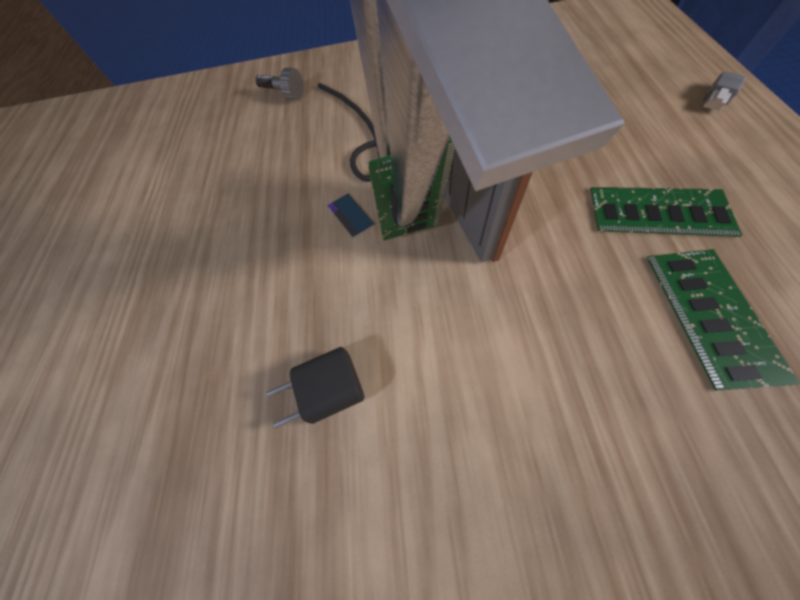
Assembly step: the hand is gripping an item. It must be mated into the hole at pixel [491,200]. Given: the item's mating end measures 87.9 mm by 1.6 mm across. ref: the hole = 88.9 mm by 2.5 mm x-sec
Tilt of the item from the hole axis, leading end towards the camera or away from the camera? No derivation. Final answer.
towards
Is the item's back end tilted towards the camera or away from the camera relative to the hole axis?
away
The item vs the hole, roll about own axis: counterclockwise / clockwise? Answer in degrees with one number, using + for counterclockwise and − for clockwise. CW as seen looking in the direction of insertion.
-14
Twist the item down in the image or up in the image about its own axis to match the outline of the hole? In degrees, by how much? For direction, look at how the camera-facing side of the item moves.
14° up
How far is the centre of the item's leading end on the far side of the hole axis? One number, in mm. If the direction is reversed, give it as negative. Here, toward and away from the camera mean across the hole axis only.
12.8
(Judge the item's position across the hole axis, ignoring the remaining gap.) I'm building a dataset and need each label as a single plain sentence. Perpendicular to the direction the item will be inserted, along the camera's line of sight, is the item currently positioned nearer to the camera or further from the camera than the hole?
It is positioned further from the camera.
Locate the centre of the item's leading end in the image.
(445, 191)
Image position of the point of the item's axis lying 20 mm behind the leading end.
(412, 200)
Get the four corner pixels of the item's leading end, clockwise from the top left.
(455, 139), (456, 142), (438, 224), (437, 222)
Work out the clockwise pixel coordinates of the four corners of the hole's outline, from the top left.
(508, 127), (511, 130), (480, 246), (479, 243)
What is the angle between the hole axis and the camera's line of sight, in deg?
65
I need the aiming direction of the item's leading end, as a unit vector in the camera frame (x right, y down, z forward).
[0.96, -0.27, 0.00]
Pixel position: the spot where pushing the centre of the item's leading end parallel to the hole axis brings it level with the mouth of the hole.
(476, 180)
